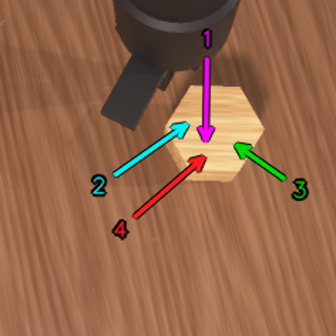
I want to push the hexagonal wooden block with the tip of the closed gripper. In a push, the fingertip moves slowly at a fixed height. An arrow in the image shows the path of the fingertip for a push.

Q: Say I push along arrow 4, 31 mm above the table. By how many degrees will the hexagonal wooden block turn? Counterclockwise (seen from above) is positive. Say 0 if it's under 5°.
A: 11
